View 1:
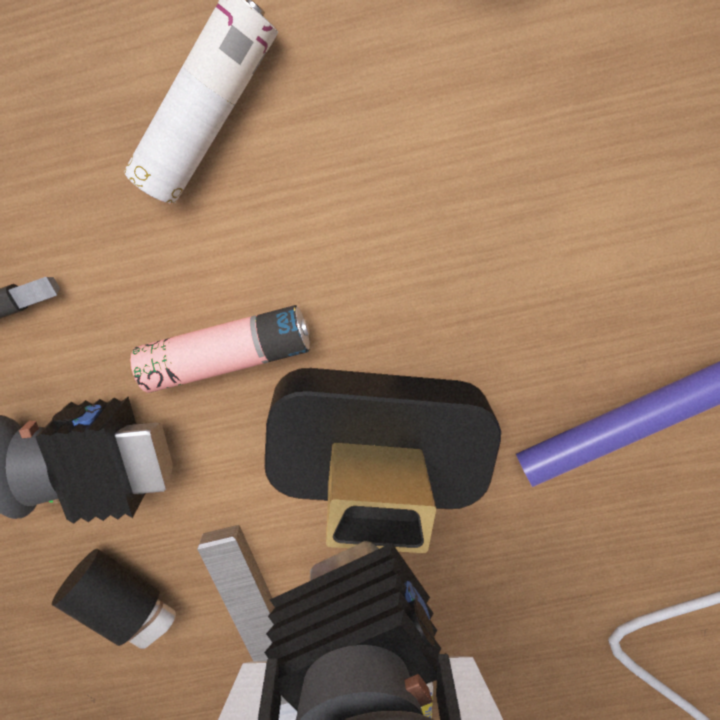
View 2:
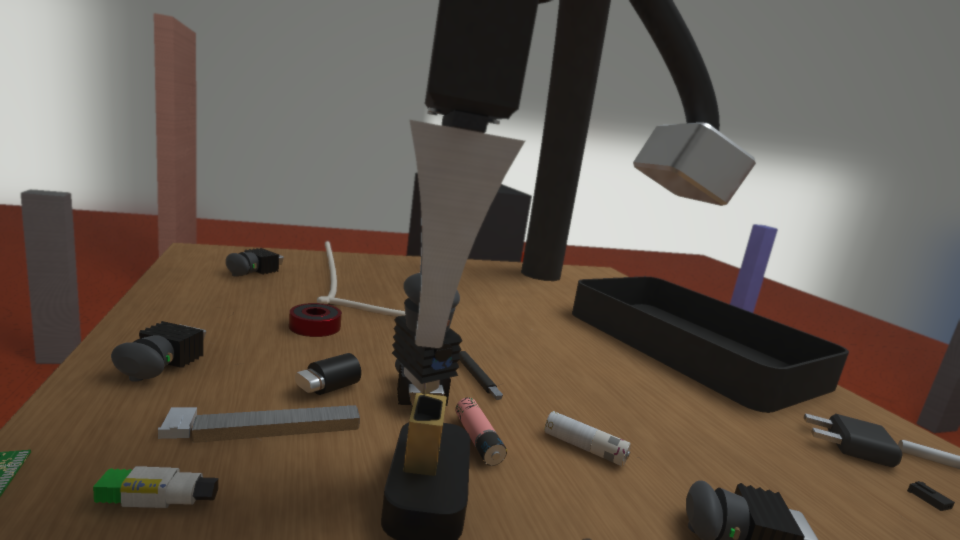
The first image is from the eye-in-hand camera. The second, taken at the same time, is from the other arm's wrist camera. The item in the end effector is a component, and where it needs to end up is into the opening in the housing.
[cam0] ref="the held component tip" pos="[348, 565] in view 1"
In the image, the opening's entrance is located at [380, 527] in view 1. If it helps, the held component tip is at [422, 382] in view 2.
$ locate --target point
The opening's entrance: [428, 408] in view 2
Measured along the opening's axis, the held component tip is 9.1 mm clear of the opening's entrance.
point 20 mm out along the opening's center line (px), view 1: [385, 585]
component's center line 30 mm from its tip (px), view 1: [355, 678]
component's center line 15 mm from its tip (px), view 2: [424, 355]
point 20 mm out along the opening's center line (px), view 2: [433, 370]
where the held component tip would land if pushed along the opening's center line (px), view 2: [420, 398]
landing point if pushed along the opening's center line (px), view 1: [348, 540]
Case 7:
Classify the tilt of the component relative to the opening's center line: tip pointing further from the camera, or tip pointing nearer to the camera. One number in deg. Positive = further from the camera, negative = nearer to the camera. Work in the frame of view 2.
2
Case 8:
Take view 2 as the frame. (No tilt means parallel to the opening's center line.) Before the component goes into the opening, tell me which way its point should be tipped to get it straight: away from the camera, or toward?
Toward
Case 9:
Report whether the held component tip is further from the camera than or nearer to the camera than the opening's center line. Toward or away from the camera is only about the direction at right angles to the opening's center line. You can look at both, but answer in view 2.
further
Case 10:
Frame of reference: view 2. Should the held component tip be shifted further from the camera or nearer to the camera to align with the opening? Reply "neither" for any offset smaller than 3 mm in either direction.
nearer
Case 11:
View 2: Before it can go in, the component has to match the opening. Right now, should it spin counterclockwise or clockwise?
clockwise
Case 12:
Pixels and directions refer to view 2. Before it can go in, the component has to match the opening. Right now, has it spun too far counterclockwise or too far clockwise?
counterclockwise
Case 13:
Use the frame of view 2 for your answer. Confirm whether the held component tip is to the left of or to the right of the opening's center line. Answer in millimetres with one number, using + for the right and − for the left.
-4.8
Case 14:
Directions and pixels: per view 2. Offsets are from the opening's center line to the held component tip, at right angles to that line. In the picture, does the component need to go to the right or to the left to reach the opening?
It needs to go to the right.
